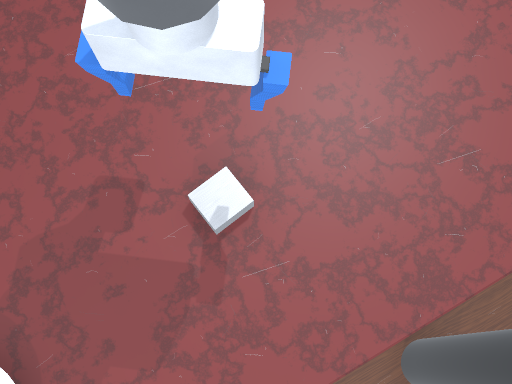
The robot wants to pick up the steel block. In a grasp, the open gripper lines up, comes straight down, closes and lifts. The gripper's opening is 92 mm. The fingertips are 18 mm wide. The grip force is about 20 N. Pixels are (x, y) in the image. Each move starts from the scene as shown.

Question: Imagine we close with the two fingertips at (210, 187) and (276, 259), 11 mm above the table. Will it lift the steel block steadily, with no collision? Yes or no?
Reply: No

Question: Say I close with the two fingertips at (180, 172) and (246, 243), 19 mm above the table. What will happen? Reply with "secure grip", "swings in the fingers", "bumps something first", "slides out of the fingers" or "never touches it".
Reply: secure grip

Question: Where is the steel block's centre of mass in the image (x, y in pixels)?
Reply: (221, 200)

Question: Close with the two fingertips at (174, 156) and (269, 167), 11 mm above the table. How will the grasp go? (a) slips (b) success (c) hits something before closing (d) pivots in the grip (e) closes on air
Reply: a

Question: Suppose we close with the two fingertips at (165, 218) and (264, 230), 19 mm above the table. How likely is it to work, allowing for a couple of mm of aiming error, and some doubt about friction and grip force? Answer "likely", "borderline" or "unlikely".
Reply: unlikely

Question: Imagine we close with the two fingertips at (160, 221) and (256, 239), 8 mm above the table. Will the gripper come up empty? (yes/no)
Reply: yes

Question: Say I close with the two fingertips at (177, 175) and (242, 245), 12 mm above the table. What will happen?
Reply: It's held firmly, and lifts cleanly.

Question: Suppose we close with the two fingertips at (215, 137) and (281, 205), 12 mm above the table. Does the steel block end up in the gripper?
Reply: No.

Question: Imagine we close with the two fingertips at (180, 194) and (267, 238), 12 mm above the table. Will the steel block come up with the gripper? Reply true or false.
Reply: true

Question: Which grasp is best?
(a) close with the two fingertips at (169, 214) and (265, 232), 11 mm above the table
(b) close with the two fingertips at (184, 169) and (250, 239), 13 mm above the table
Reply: (b)

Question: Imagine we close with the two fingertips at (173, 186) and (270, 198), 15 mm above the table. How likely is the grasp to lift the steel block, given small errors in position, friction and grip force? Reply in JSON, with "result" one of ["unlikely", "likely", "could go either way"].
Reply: {"result": "could go either way"}
